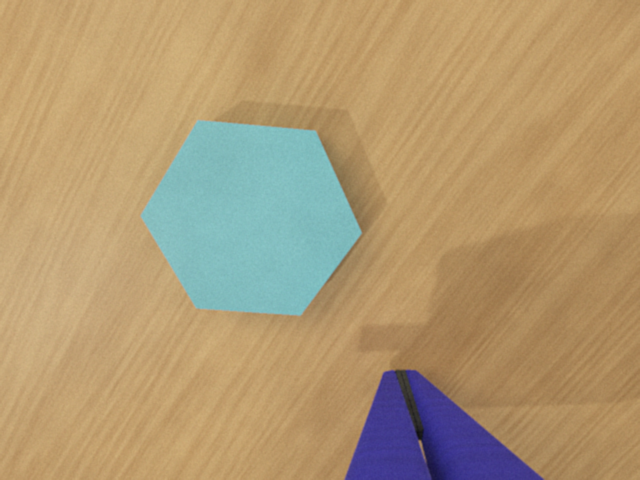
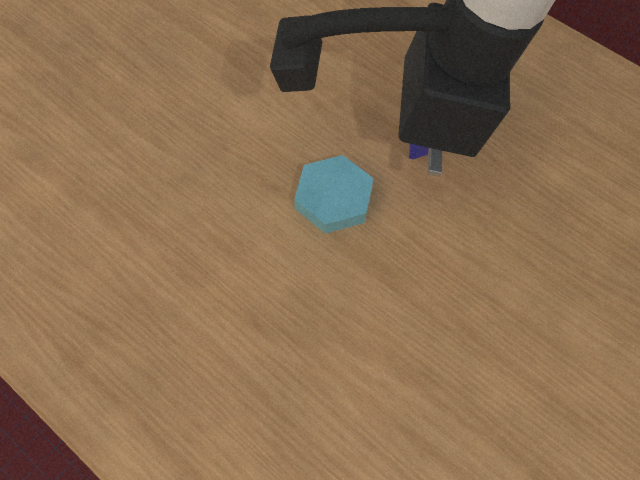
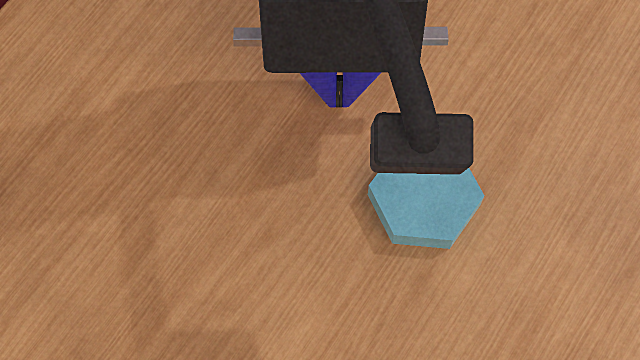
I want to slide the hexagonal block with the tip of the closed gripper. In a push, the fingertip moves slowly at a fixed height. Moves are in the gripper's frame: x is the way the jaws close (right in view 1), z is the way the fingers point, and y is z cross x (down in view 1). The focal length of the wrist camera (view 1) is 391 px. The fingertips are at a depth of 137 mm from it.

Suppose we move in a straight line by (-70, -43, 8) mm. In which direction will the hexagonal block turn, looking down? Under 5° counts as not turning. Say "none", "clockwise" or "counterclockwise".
clockwise

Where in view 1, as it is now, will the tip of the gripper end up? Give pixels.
(186, 259)

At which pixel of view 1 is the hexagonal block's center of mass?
(255, 219)

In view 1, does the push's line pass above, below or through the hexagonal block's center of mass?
Below it

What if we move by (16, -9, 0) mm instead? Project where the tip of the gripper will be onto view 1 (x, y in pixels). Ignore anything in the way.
(449, 352)

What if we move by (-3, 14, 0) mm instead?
(388, 403)

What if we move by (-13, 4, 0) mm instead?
(363, 383)

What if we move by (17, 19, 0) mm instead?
(441, 410)
